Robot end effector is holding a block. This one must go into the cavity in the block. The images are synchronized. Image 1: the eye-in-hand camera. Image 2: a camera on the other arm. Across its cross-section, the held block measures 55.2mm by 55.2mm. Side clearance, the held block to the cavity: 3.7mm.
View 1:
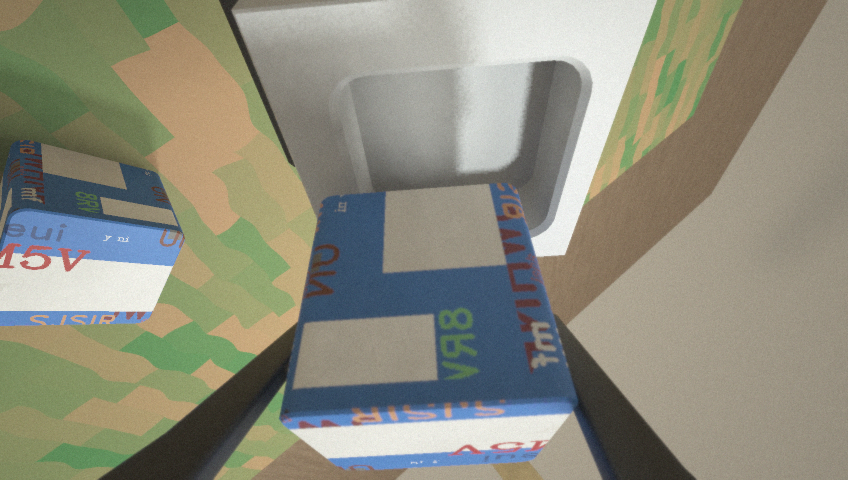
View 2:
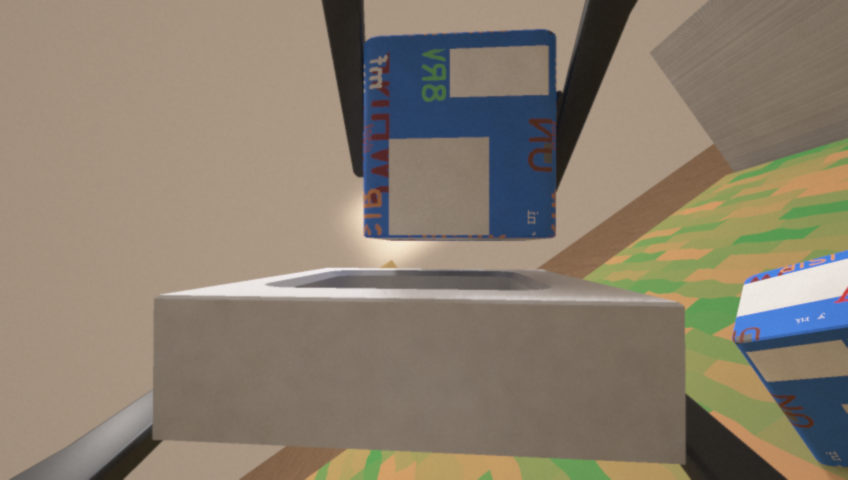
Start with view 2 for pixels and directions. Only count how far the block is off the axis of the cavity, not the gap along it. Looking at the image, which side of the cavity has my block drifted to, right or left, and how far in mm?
Right, 13.2 mm
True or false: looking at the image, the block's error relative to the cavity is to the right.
True
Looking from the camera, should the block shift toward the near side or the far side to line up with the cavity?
Near side
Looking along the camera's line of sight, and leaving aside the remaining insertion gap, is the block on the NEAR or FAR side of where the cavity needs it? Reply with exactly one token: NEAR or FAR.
FAR
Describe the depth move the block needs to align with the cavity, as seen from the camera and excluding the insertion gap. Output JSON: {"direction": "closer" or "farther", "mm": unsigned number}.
{"direction": "closer", "mm": 20.8}
